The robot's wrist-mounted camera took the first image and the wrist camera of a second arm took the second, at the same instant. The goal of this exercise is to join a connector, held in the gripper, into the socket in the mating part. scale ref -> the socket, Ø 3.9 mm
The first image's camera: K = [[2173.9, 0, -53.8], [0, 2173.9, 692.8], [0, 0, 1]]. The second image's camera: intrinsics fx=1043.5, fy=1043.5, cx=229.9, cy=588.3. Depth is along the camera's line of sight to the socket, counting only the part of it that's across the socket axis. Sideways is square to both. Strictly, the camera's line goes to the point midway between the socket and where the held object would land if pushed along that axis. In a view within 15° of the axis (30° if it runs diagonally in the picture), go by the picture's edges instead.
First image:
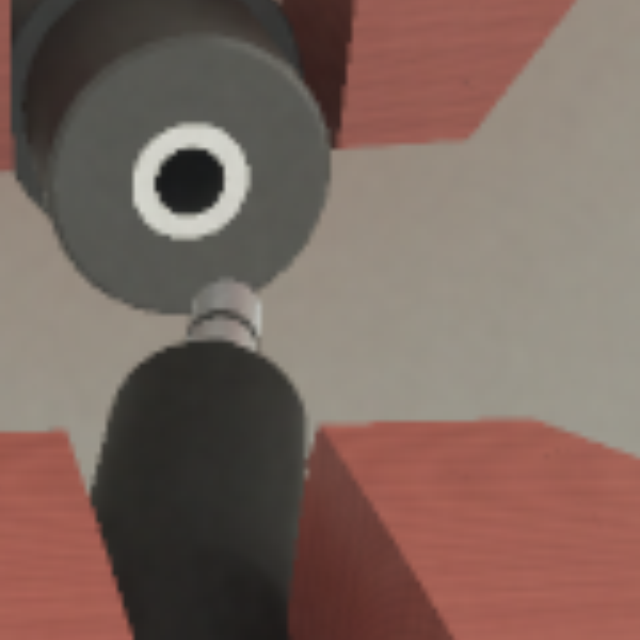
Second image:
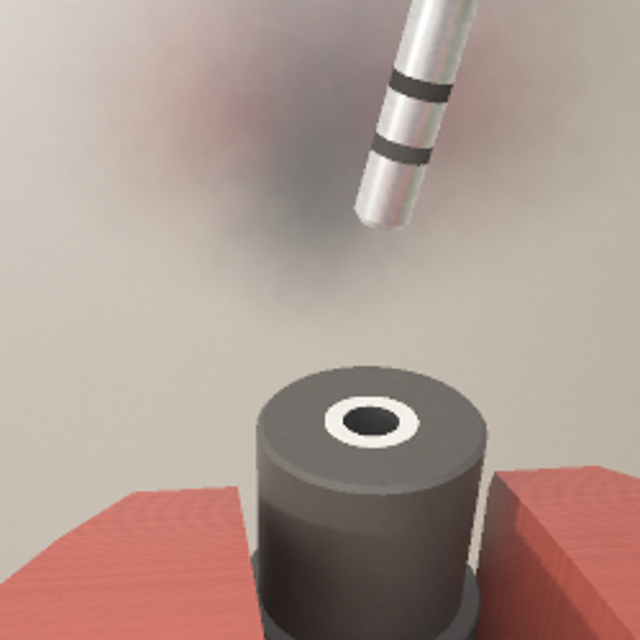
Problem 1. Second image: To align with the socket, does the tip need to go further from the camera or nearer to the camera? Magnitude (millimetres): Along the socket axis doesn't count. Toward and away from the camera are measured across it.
Nearer, 2.3 mm
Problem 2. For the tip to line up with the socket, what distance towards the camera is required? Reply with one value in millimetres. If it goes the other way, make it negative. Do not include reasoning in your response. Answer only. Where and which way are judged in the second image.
2.3
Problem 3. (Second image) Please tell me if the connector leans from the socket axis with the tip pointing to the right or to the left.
Left
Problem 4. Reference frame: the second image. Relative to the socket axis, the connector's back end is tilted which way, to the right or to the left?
Right
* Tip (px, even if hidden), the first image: (227, 308)
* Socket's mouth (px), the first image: (190, 181)
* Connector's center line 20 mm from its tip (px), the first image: (197, 494)
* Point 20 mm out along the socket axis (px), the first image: (256, 316)
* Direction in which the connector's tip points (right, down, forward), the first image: [0.17, -0.54, 0.82]
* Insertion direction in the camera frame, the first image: [-0.06, -0.52, 0.85]
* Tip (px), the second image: (379, 223)
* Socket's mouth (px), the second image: (371, 421)
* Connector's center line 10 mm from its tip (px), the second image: (431, 49)
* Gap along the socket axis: 12.9 mm
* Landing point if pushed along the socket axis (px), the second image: (367, 403)
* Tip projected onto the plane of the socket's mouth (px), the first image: (187, 223)
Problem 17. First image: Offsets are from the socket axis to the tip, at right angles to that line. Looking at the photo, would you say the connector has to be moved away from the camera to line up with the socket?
No
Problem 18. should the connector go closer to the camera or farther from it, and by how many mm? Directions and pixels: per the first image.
closer to the camera, 2.1 mm
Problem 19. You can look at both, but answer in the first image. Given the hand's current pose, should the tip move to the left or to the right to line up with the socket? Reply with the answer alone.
Right
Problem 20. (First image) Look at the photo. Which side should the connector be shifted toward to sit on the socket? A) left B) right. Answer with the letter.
B
